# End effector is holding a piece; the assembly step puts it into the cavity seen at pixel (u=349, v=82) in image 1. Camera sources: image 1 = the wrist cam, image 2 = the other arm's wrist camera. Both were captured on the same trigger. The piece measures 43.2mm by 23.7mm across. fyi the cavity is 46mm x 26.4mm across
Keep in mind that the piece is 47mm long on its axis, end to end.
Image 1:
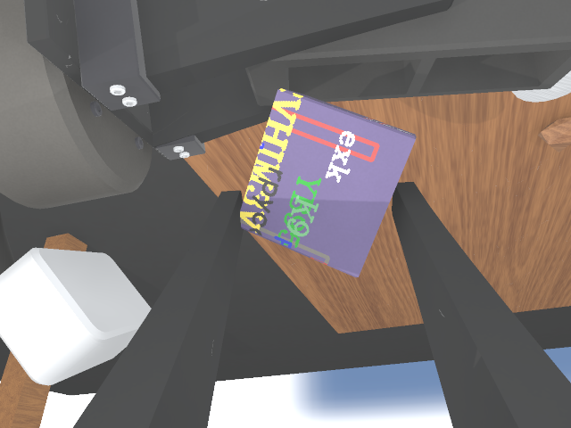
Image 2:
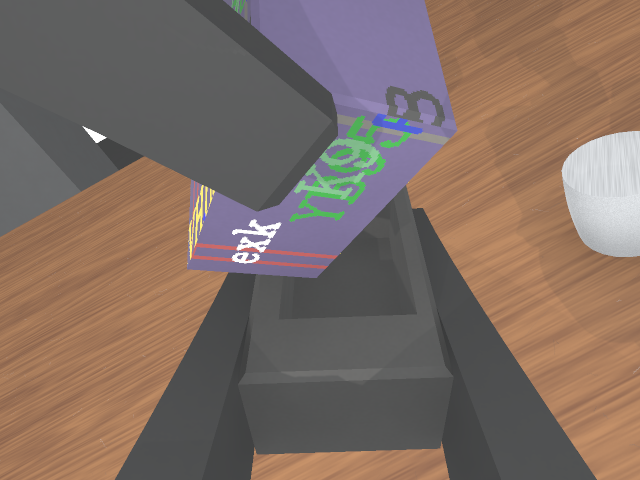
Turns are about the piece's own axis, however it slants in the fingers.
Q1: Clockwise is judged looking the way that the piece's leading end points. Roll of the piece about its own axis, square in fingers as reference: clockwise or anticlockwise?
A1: Anticlockwise
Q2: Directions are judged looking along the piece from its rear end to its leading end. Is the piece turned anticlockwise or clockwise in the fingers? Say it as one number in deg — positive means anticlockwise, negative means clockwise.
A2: 14
